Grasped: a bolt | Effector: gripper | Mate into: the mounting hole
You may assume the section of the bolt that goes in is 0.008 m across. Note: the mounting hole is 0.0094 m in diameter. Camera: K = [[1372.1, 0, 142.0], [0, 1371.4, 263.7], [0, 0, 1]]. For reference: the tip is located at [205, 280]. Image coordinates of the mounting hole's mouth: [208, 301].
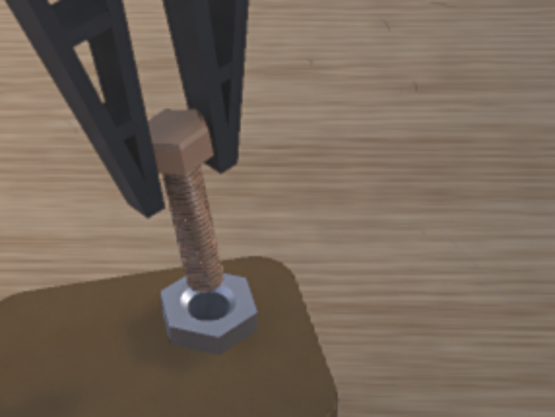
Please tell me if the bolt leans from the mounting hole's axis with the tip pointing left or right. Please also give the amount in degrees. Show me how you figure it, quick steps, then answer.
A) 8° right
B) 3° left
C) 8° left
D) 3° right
Tip at [205, 280]
30 mm back along its center line: [180, 166]
If it were straight, that would be at [201, 167]
The difference has a component of 20.5 px left
At about 5.18 px/mm, that's 20.5 / 5.18 = 4.0 mm
Its upper end leans asin(4.0 / 30) = 8° that way, so its tip points right
=> A
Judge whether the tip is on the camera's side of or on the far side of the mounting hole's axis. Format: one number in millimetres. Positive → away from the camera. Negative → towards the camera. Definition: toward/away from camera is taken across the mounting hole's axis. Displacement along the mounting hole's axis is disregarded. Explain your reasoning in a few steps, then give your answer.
Tip at [205, 280], mounting hole at [208, 301]
Gap along the axis ≈ 12.2 mm
Pushed straight in, it lands at [207, 322]
Its miss has a component of 20.9 px towards the camera
Scale that way ≈ 3.24 px/mm
Offset = 20.9 / 3.24 = 6.5 mm
=> -6.5
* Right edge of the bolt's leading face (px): [223, 278]
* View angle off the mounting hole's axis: 46°
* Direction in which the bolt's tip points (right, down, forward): [0.19, 0.74, 0.64]
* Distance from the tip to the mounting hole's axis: 6.4 mm
